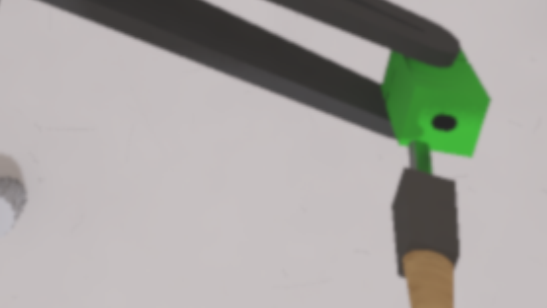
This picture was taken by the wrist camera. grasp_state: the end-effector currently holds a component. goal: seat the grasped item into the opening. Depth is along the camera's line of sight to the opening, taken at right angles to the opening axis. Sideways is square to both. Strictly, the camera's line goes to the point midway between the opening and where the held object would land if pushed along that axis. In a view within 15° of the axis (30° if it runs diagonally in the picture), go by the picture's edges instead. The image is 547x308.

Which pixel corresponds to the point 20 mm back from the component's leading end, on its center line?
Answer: [424, 216]
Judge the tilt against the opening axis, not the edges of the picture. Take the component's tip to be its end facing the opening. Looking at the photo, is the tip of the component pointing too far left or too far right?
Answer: It's pointing too far right.
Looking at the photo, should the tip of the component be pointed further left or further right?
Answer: It should be pointed further left.
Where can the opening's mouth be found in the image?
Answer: [444, 122]
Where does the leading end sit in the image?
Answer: [419, 147]
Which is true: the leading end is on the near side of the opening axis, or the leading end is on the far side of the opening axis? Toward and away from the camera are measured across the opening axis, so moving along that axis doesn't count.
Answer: Far side
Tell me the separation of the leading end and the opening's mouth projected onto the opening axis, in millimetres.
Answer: 3.8 mm
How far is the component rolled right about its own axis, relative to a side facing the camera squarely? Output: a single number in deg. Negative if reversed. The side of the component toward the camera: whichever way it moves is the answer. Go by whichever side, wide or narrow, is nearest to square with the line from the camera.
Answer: 19
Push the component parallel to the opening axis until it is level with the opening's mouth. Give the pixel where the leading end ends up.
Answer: [415, 135]
